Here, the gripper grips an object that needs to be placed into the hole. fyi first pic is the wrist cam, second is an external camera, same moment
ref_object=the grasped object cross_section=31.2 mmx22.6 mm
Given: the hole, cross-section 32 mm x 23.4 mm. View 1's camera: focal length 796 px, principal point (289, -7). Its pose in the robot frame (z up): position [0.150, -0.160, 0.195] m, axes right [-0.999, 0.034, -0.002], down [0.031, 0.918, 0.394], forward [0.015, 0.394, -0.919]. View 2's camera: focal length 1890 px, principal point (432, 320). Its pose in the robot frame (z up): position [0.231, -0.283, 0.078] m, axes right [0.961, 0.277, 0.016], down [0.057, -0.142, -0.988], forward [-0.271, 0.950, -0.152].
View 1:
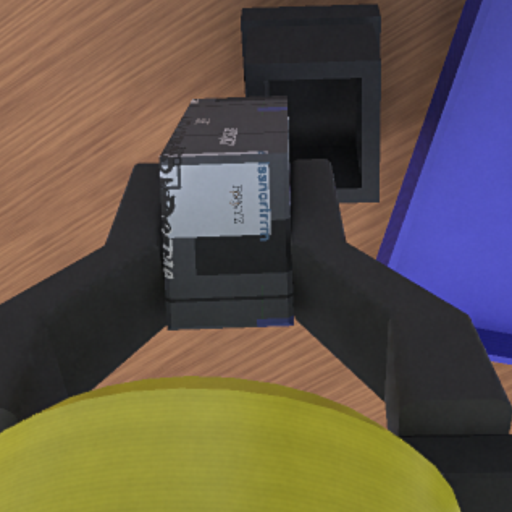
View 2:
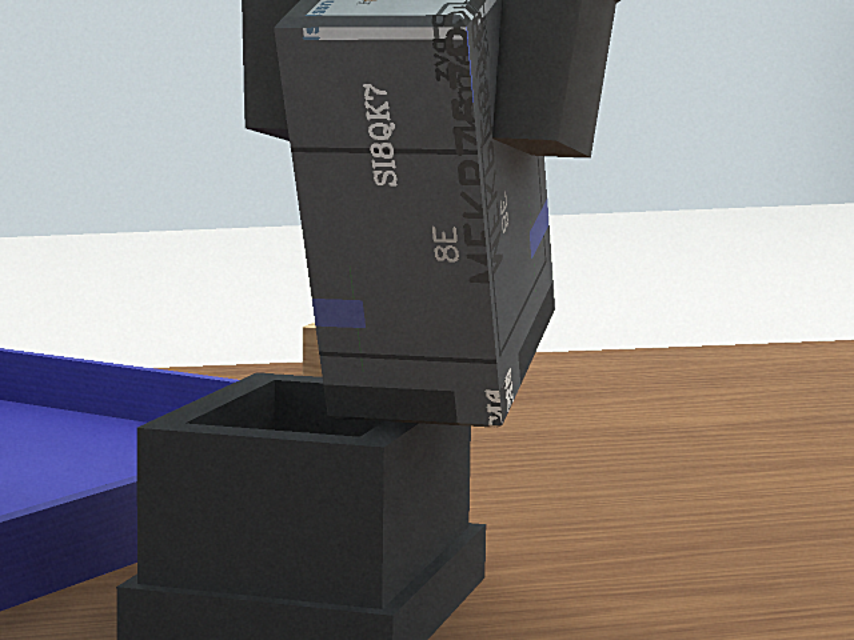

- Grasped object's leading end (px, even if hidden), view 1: (242, 160)
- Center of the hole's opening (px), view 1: (314, 136)
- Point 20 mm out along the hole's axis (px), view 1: (317, 186)
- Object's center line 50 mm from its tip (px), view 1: (227, 238)
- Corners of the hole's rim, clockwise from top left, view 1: (264, 80), (362, 77), (361, 188), (270, 190)
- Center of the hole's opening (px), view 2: (314, 406)
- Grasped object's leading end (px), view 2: (446, 366)
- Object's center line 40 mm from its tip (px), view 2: (416, 78)
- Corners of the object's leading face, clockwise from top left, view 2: (402, 312), (547, 318), (497, 427), (338, 418)
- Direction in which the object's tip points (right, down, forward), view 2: [0.09, 0.89, 0.45]
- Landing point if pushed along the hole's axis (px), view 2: (446, 412)
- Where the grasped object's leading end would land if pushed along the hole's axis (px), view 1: (243, 145)
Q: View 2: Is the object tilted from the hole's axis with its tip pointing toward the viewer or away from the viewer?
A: Away
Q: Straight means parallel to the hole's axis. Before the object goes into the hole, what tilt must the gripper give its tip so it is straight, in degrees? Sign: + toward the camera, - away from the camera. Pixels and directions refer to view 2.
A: +18°
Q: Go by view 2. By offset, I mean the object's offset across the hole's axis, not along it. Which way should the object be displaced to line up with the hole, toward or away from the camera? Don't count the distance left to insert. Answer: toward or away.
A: away
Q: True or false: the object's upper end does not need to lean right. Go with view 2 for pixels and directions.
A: false
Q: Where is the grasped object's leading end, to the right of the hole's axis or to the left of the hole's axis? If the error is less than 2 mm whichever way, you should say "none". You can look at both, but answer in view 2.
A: Right
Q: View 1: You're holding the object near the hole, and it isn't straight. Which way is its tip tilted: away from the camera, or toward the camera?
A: away
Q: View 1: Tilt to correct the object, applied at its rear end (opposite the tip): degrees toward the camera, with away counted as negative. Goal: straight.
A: -19°
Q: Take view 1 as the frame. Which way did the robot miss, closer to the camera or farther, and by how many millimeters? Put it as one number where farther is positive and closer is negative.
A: +3 mm
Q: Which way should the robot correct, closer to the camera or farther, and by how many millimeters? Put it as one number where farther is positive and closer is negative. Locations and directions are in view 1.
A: -3 mm
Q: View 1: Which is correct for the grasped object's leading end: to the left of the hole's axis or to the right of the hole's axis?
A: Left
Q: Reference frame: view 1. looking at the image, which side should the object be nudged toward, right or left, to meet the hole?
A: right
